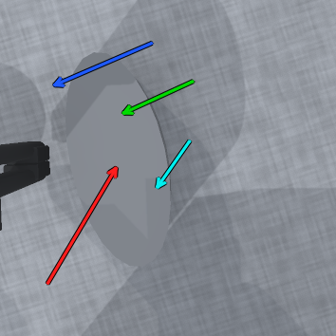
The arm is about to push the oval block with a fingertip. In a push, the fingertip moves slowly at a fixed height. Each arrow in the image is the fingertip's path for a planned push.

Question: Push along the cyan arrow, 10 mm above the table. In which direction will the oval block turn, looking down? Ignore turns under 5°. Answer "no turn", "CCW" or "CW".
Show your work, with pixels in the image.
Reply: The push goes from [189, 141] to [157, 186].
In the image, it goes mostly down.
The center of mass is at [122, 156].
The push's line passes right of the center of mass.
Pushing down, right of the center of mass, turns it clockwise.
Answer: CW
